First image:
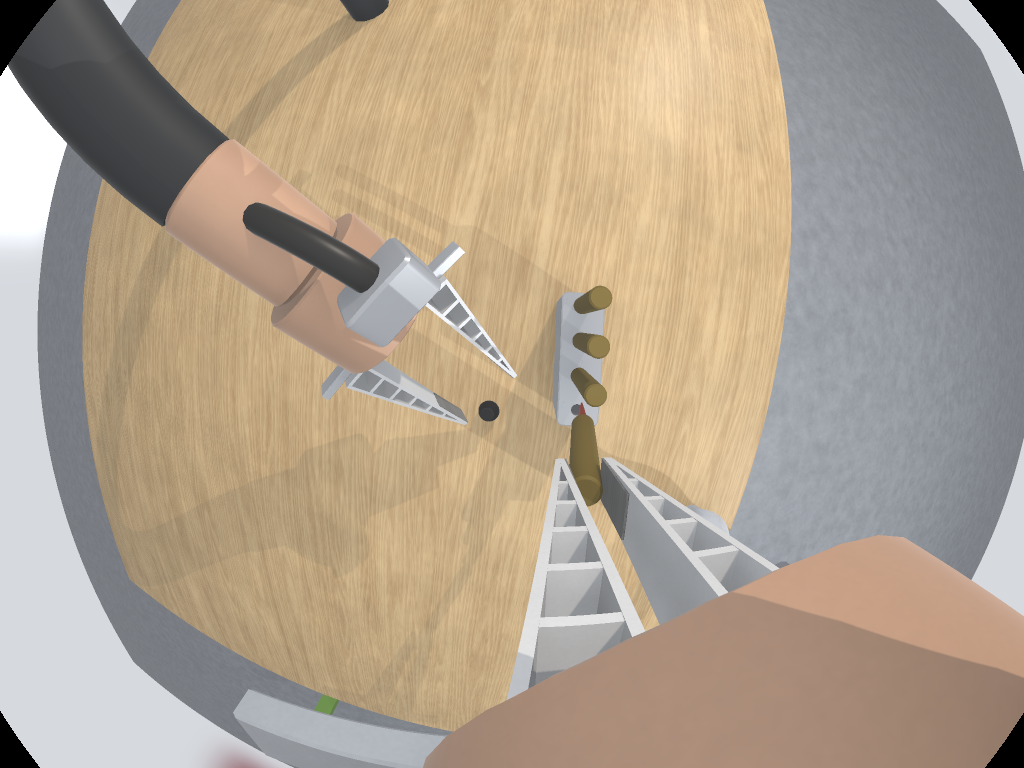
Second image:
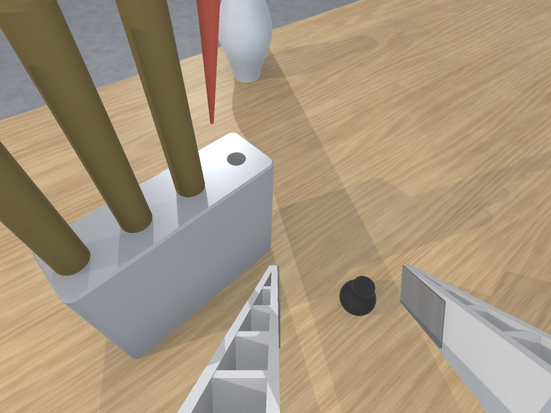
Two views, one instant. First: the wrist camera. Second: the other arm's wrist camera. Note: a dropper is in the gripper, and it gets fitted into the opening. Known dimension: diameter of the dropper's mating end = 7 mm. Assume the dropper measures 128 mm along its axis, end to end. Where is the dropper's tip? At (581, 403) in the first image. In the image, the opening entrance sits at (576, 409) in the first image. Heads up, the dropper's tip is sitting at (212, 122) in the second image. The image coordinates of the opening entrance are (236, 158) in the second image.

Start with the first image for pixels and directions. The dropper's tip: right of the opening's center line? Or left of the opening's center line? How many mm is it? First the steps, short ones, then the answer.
Tip at (581, 403), opening at (576, 409)
Gap along the axis ≈ 26.0 mm
Pushed straight in, it lands at (577, 396)
Its miss has a component of 0.3 px right
Scale that way ≈ 1.34 px/mm
Offset = 0.3 / 1.34 = 0.2 mm
So: right, 0.2 mm
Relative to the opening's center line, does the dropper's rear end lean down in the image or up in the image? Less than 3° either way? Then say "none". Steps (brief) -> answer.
Tip at (581, 403)
50 mm back along its center line: (582, 425)
If it were straight, that would be at (592, 422)
The difference has a component of 3.5 px down in the image
At about 1.8 px/mm, that's 3.5 / 1.8 = 1.9 mm
Its rear end leans asin(1.9 / 50) = 2° that way, so its tip points up in the image
So: none
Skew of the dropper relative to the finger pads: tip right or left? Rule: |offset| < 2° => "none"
right
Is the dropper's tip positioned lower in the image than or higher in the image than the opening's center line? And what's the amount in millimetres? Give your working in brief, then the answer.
Tip at (581, 403), opening at (576, 409)
Gap along the axis ≈ 26.0 mm
Pushed straight in, it lands at (577, 396)
Its miss has a component of 13.5 px up in the image
Scale that way ≈ 1.33 px/mm
Offset = 13.5 / 1.33 = 10.2 mm
So: higher, 10.2 mm
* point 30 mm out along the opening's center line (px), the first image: (581, 419)
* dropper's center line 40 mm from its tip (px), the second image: (208, 14)
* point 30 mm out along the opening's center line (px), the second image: (231, 102)
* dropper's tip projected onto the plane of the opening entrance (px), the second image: (219, 169)
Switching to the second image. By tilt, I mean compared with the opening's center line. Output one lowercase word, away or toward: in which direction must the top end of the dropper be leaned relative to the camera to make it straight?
away
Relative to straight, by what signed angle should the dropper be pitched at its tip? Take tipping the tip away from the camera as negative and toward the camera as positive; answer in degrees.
+3°
